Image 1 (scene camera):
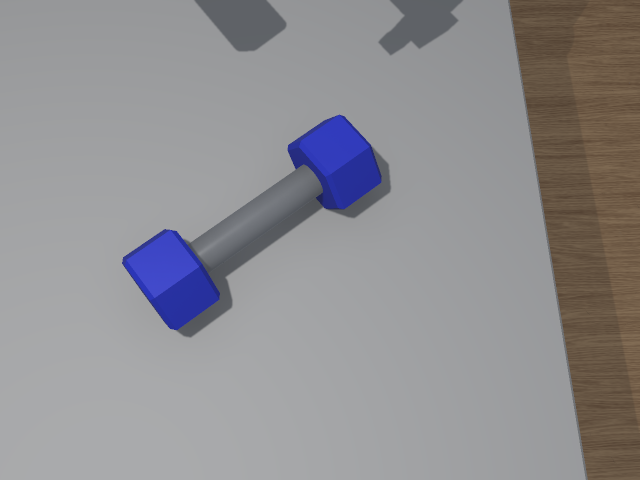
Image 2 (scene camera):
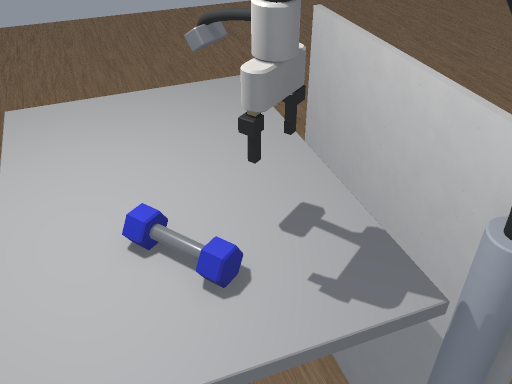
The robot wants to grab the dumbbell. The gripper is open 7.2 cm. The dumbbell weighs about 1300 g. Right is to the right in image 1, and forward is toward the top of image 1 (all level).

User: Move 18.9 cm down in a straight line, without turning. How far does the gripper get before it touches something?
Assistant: About 17.8 cm
